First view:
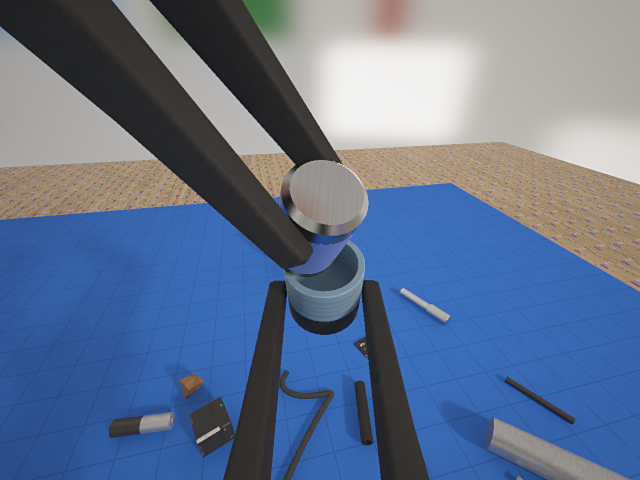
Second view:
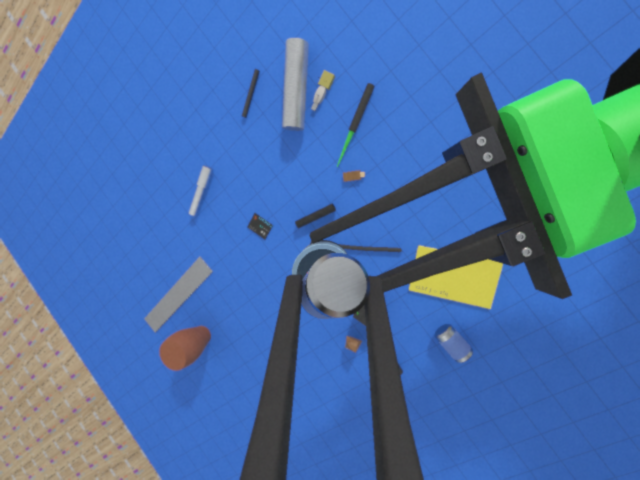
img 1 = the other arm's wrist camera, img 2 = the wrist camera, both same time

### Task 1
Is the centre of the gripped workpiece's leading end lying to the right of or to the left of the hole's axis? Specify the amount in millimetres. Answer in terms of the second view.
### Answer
Right, 0.1 mm
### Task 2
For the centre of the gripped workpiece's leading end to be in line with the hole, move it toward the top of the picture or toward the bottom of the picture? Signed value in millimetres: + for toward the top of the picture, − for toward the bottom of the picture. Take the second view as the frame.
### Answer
8.7
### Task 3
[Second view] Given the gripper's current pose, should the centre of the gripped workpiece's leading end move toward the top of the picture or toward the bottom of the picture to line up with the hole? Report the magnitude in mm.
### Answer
Up, 8.7 mm
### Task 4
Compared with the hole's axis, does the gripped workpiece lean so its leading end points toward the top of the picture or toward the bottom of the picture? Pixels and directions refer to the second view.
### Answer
Down
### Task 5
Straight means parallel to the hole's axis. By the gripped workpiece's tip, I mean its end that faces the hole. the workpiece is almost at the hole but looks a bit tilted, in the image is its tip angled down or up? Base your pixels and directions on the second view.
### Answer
its tip is angled down.
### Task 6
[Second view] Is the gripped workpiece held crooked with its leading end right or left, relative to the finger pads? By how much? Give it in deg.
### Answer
Left, 11 deg
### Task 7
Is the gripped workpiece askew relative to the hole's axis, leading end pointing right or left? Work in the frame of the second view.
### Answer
Left
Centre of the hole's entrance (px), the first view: (324, 262)
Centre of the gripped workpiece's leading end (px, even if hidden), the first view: (303, 248)
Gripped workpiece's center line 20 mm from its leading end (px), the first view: (313, 224)
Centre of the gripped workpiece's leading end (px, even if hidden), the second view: (322, 293)
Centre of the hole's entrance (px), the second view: (322, 274)
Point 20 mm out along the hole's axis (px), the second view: (321, 283)
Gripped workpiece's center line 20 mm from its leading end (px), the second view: (330, 289)
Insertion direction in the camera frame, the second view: [0.04, -0.07, 1.00]
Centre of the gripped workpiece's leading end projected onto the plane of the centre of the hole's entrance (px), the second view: (322, 291)
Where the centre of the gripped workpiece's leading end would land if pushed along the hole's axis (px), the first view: (303, 255)
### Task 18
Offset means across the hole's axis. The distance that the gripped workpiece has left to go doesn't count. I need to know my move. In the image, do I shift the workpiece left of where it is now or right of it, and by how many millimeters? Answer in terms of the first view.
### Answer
Right of it, 7.8 mm
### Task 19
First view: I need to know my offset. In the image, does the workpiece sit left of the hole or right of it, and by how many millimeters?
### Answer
Left of it, 7.8 mm
